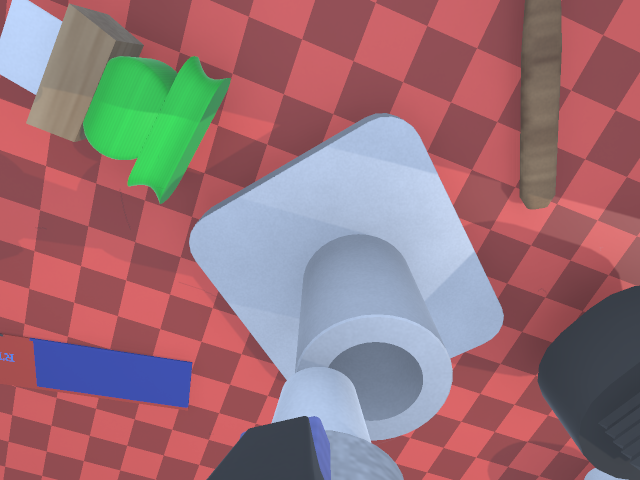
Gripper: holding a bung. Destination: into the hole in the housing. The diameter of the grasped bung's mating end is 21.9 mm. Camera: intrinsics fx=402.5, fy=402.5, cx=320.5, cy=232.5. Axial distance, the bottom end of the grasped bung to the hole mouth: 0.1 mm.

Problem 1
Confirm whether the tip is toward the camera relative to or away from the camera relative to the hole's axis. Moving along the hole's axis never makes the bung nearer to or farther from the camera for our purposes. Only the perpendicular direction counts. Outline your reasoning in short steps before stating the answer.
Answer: Tip at [318, 397], hole at [373, 383]
Gap along the axis ≈ 0.1 mm
Pushed straight in, it lands at [318, 396]
Its miss has a component of 9.9 px away from the camera
Scale that way ≈ 3.45 px/mm
Offset = 9.9 / 3.45 = 2.9 mm
=> Away

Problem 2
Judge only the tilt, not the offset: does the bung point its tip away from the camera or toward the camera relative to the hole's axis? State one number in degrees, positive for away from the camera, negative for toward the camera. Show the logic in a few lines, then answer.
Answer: If it were straight, the bung would be seen about 44° from end-on
It's seen about 44° from end-on
Its back end leans 44 - 44 = 0°
=> 0
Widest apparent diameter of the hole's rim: 99 px
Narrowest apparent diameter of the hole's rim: 78 px
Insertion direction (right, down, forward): [0.00, -0.37, 0.93]
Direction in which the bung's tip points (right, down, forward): [0.00, -0.37, 0.93]
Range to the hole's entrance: 9.8 cm
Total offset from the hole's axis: 13.0 mm
